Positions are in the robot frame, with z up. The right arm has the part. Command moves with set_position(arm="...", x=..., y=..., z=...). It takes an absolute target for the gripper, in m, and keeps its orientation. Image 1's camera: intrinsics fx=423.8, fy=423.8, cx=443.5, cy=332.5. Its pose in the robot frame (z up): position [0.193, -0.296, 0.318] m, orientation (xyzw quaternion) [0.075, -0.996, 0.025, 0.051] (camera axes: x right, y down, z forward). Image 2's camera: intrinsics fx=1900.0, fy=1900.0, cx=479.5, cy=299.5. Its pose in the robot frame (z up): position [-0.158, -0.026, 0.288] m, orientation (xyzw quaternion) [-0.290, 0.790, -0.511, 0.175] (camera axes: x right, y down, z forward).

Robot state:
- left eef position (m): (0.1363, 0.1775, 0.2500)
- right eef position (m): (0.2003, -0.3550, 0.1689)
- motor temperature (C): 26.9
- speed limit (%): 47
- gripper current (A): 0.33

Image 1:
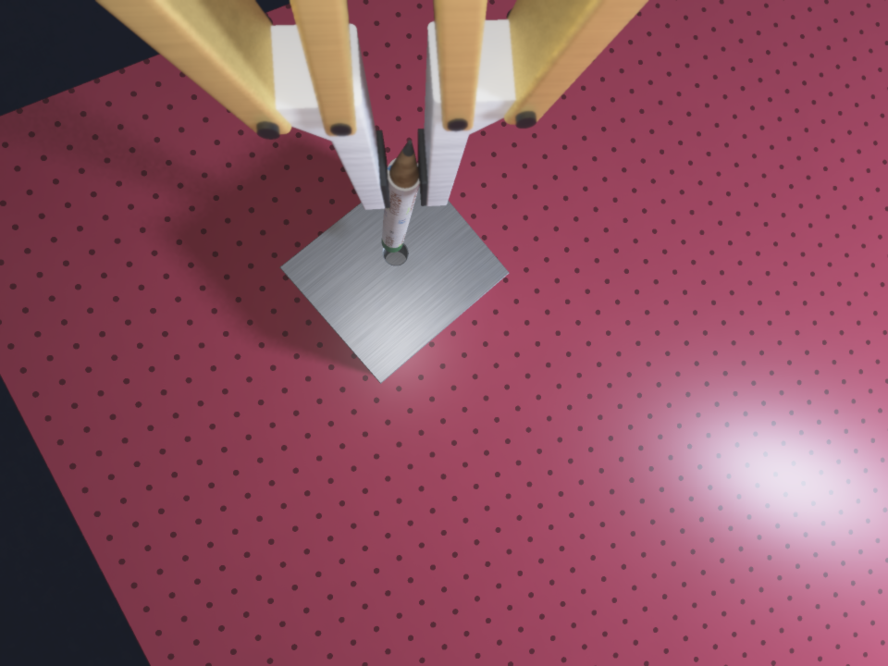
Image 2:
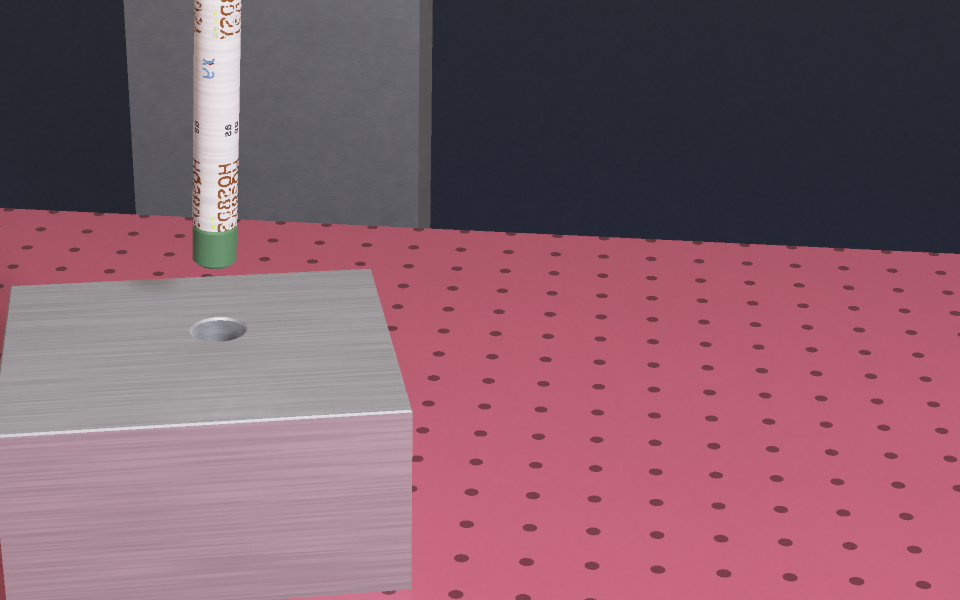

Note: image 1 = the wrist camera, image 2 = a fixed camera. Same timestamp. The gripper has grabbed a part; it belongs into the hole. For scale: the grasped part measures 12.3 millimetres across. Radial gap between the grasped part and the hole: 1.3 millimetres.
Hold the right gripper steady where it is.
set_position(arm="right", x=0.2003, y=-0.3550, z=0.1689)

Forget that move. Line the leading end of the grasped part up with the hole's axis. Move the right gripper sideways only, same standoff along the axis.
set_position(arm="right", x=0.1983, y=-0.3538, z=0.1689)

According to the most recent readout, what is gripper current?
0.33 A
